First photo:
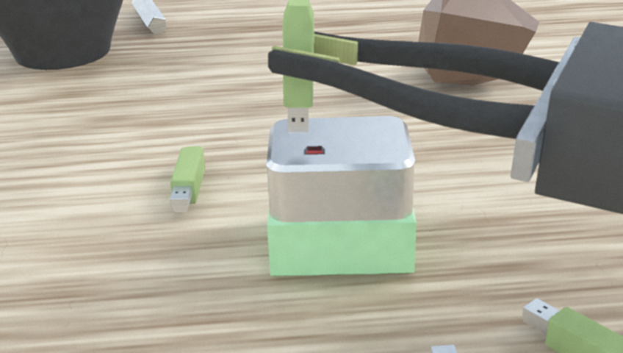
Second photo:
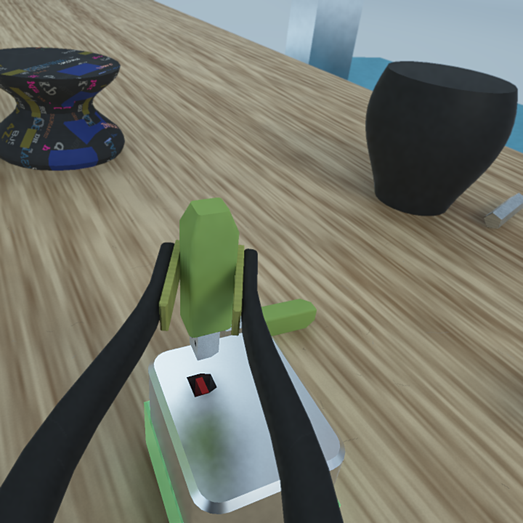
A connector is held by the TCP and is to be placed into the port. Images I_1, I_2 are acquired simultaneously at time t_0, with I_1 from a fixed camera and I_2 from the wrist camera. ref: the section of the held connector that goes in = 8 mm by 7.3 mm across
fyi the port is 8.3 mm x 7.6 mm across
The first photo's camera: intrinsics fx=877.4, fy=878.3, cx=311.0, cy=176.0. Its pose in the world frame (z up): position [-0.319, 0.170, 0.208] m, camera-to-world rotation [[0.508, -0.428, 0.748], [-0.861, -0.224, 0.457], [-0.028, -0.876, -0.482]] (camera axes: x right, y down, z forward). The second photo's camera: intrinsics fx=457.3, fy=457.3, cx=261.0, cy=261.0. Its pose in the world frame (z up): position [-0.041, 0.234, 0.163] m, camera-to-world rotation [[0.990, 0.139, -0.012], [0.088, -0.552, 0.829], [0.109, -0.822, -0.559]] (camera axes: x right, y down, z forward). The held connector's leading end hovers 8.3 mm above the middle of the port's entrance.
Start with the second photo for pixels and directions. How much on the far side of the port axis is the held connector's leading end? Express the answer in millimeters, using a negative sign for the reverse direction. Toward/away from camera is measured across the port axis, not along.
+6.7

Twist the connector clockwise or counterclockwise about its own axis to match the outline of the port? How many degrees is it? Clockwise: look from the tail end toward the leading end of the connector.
1° counterclockwise

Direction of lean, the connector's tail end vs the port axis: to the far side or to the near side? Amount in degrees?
3° to the near side

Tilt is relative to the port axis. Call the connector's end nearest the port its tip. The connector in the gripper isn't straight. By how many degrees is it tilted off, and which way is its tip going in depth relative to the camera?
3°, tip away from the camera
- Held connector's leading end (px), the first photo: [298, 128]
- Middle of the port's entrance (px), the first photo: [314, 150]
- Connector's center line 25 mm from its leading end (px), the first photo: [298, 69]
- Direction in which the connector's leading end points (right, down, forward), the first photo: [-0.01, 0.86, 0.51]
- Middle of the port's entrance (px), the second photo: [202, 383]
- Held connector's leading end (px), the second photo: [204, 349]
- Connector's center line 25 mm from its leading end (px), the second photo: [206, 288]
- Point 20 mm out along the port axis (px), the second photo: [204, 336]
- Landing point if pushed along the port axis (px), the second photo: [203, 367]
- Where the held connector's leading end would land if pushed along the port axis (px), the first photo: [299, 147]

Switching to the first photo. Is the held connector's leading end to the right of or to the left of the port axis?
Left
